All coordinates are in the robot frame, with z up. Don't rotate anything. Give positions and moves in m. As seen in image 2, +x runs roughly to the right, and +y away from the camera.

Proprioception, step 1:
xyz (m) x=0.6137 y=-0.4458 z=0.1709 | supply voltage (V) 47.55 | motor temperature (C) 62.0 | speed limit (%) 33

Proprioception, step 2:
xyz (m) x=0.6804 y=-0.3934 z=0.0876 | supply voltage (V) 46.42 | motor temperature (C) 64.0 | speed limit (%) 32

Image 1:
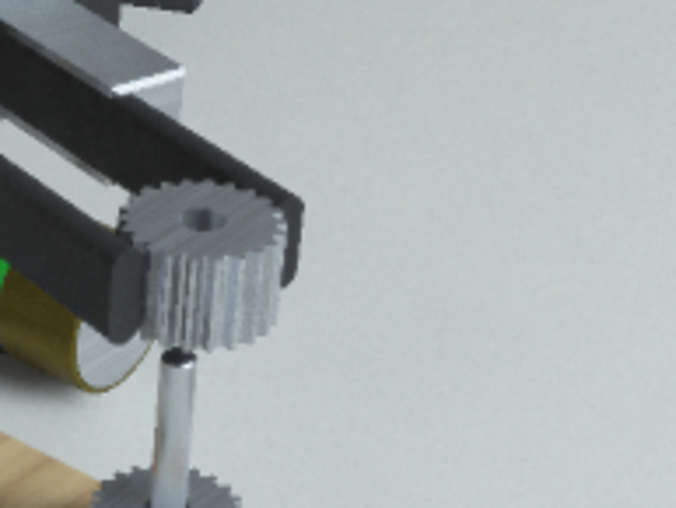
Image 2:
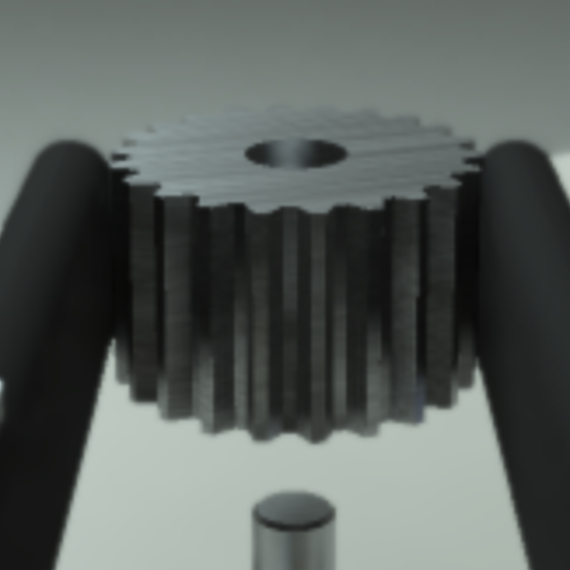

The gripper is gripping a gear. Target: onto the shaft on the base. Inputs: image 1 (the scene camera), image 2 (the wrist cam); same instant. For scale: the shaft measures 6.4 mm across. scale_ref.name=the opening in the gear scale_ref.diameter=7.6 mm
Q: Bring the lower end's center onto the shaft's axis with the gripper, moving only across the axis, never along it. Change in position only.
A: x=0.0002 y=-0.0031 z=0.0000
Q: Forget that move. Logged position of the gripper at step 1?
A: x=0.6137 y=-0.4458 z=0.1709
